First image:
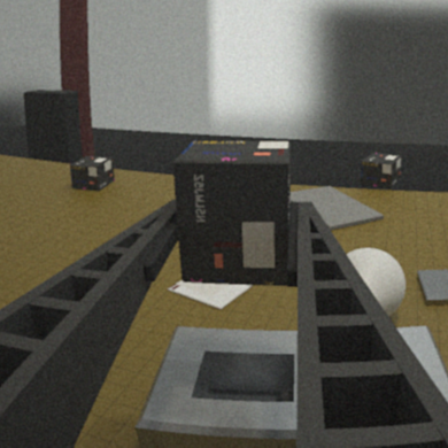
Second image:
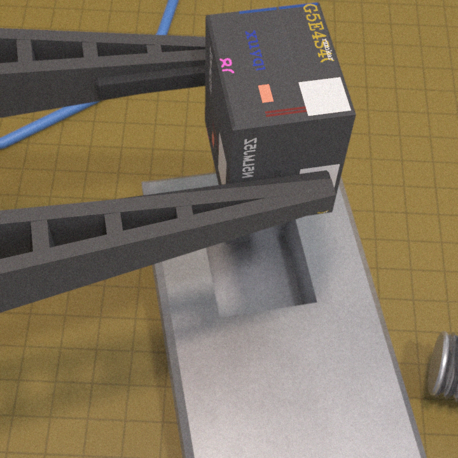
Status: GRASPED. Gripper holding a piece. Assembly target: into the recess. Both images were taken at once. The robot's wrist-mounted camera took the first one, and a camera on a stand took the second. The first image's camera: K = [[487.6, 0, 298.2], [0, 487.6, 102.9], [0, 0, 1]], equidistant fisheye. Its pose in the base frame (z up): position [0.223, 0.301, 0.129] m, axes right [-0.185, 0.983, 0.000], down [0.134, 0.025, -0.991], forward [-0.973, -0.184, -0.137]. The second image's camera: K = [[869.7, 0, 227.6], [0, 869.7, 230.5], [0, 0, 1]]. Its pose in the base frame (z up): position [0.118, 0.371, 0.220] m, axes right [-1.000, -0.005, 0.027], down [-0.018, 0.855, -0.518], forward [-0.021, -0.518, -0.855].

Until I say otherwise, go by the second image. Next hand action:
It's lined up and straight, so slide it straight in.
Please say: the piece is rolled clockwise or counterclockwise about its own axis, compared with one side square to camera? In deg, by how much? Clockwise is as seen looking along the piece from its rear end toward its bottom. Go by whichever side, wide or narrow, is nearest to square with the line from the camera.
counterclockwise, 17.0°
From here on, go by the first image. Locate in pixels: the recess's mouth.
(245, 375)
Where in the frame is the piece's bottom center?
(239, 266)
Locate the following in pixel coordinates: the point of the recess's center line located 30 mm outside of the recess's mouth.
(240, 296)
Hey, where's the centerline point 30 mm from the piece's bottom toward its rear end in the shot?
(236, 163)
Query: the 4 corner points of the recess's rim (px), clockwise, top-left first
(204, 350), (294, 353), (294, 402), (191, 397)
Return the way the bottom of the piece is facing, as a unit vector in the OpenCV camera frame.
[0.00, 0.99, 0.14]
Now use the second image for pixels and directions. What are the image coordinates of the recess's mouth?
(256, 257)
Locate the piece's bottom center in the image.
(266, 166)
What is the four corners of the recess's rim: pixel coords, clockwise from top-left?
(199, 214), (290, 201), (317, 302), (219, 317)
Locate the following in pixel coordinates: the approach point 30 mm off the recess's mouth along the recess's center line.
(264, 191)
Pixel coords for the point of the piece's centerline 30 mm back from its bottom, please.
(276, 73)
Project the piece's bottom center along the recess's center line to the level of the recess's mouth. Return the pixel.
(256, 257)
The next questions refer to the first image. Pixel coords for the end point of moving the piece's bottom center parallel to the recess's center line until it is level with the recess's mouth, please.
(246, 375)
